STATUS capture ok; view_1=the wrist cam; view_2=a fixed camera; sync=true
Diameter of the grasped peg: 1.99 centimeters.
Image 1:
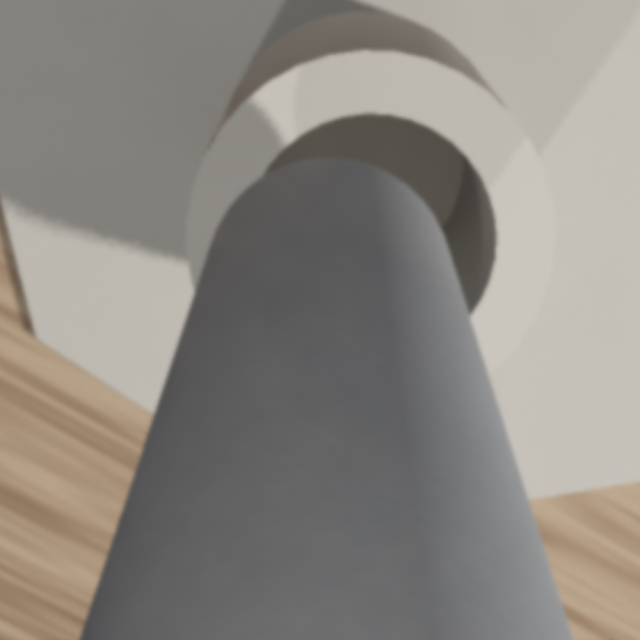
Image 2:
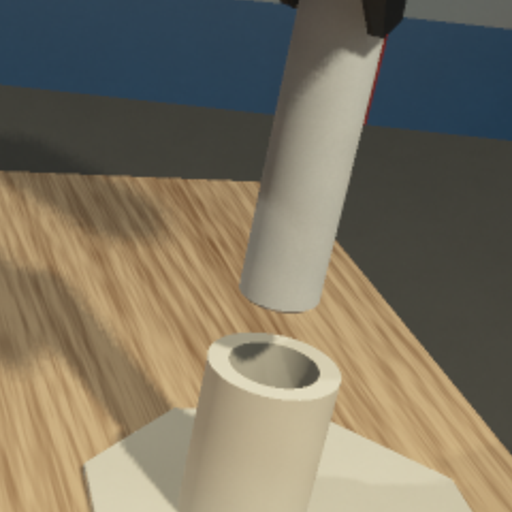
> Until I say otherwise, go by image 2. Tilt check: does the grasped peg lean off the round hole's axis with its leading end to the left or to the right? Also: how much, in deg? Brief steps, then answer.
Leading end at [278, 296]
50 mm back along its center line: [322, 104]
If it were straight, that would be at [322, 104]
The difference has a component of 0.0 px to the right
At about 4.44 px/mm, that's 0.0 / 4.44 = 0.0 mm
Its back end leans asin(0.0 / 50) = 0° that way
=> 0 degrees
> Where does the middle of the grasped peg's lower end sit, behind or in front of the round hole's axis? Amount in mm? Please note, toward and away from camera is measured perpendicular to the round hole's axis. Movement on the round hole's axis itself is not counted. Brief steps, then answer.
Leading end at [278, 296], round hole at [274, 364]
Gap along the axis ≈ 17.6 mm
Pushed straight in, it lands at [264, 357]
Its miss has a component of 4.9 px away from the viewer
Scale that way ≈ 1.85 px/mm
Offset = 4.9 / 1.85 = 2.6 mm
=> 2.6 mm behind
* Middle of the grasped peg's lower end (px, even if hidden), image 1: [328, 280]
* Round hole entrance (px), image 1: [370, 243]
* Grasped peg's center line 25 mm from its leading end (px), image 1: [328, 363]
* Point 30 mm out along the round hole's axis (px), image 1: [379, 325]
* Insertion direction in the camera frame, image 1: [0.00, -0.39, 0.92]
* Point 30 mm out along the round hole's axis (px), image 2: [298, 258]
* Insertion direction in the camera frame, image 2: [-0.10, 0.87, 0.49]
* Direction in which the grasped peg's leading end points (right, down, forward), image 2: [-0.10, 0.87, 0.49]
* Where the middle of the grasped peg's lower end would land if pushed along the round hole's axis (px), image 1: [329, 237]
